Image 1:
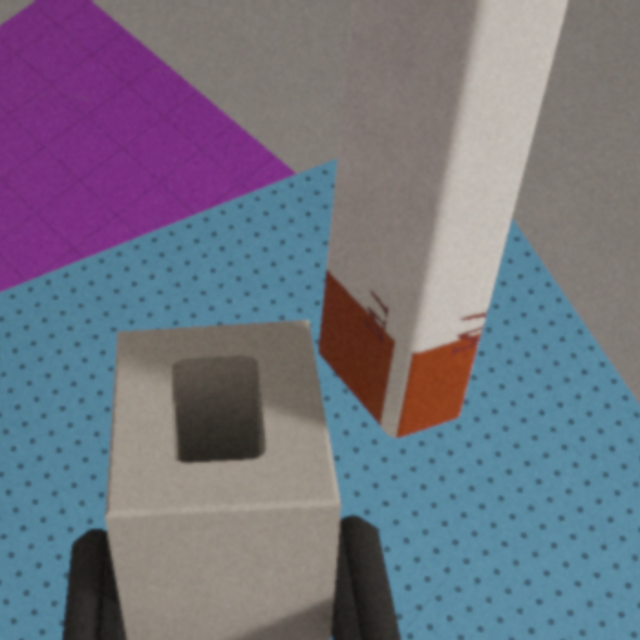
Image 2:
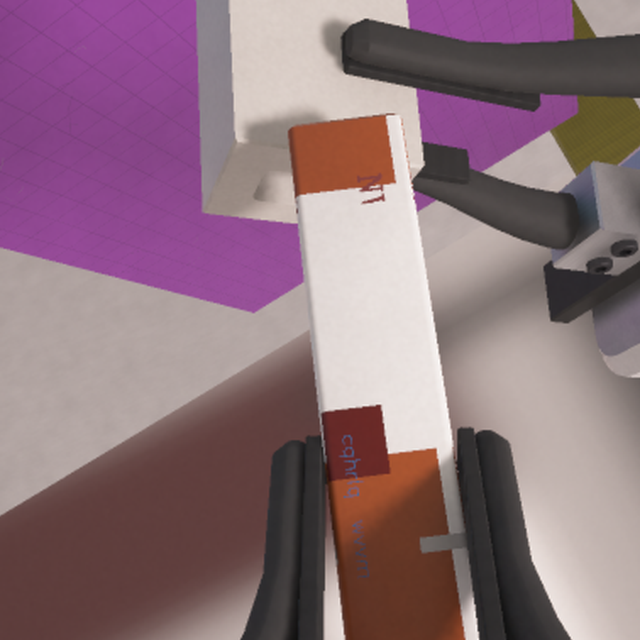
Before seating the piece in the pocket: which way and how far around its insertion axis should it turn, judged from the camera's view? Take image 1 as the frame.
clockwise 23°
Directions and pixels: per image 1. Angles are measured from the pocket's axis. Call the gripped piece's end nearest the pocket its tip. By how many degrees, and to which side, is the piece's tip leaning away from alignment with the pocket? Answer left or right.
3 degrees, left
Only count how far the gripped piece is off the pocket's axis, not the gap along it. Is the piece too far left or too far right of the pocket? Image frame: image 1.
right
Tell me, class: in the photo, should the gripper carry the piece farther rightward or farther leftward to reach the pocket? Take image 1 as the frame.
It should carry it farther leftward.
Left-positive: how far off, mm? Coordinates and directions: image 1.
-16 mm
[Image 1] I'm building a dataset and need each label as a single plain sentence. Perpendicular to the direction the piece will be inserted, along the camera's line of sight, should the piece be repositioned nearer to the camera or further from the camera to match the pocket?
It should be repositioned nearer to the camera.
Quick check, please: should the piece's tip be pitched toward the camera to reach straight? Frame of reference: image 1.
Yes
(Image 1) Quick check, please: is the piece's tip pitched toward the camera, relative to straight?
No
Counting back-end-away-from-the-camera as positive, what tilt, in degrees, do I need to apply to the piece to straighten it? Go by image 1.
2 degrees
